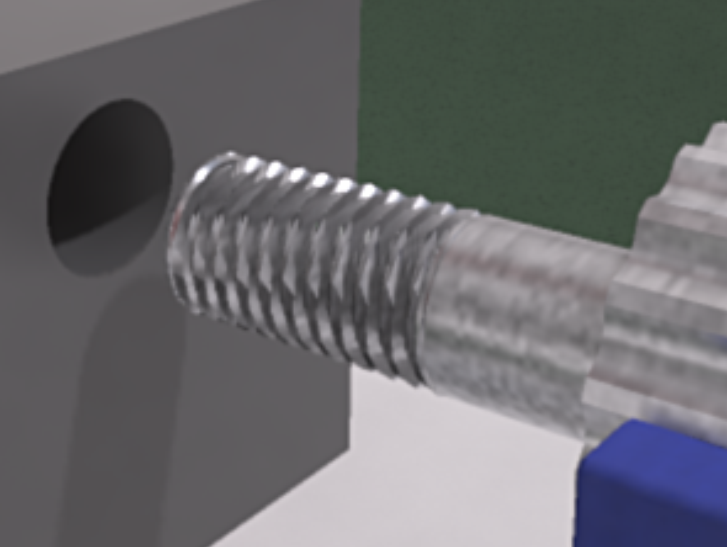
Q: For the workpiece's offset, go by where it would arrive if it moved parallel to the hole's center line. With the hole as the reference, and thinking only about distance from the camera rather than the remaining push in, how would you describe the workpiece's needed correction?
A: Closer to the camera

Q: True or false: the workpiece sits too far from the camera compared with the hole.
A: True

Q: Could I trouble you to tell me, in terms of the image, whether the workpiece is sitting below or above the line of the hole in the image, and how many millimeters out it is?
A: Below, 1.0 mm
